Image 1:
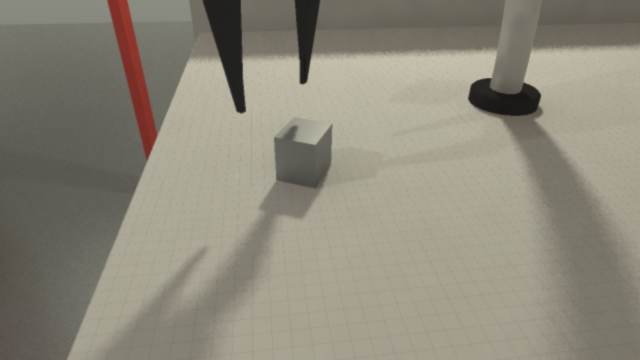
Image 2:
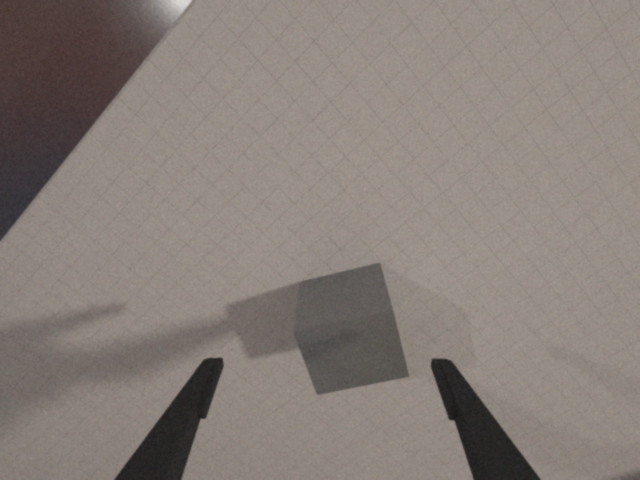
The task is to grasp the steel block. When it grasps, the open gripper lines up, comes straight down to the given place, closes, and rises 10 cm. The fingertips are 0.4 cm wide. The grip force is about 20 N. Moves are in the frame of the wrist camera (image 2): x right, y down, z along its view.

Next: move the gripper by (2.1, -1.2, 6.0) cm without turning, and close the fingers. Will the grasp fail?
No.

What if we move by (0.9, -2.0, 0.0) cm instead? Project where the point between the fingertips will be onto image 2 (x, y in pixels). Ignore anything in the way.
(350, 309)

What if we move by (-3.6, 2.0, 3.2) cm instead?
(248, 384)

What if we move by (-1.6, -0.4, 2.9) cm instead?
(290, 333)

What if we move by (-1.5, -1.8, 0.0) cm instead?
(287, 314)

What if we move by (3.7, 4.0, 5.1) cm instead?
(397, 407)

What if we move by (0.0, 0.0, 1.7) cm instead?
(326, 349)

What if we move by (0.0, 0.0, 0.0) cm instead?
(326, 361)
